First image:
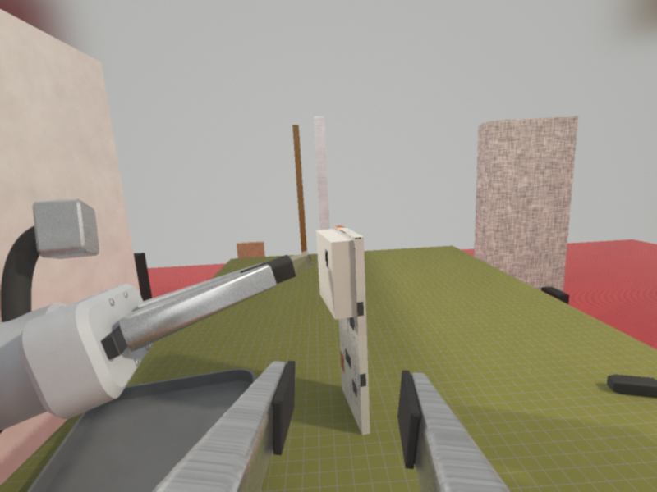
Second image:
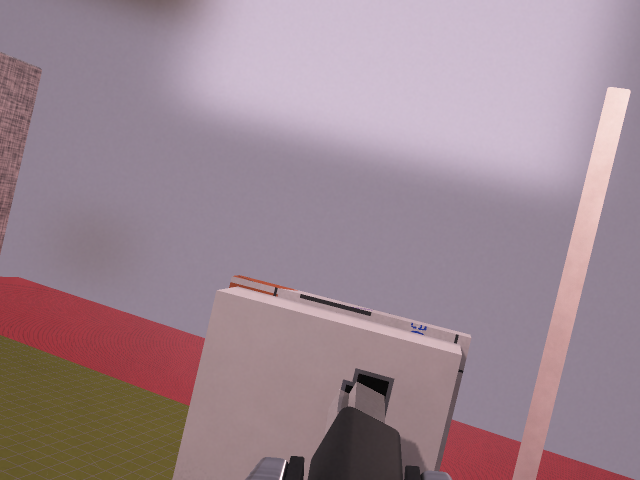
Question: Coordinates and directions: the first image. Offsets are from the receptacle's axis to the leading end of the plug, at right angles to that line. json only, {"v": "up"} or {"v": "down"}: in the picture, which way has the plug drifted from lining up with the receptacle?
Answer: {"v": "up"}
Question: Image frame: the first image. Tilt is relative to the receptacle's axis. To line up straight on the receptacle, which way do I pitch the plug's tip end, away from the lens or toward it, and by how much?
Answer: Toward the lens, 6°
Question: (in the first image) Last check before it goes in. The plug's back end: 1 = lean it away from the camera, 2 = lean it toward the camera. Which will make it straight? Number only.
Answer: 1
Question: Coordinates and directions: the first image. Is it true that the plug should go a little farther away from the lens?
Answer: No
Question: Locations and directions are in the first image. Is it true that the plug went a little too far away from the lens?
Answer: Yes
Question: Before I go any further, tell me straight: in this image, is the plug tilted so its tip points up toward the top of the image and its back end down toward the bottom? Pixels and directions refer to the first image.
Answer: Yes
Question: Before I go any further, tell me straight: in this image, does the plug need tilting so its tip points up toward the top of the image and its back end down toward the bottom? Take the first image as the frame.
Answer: No
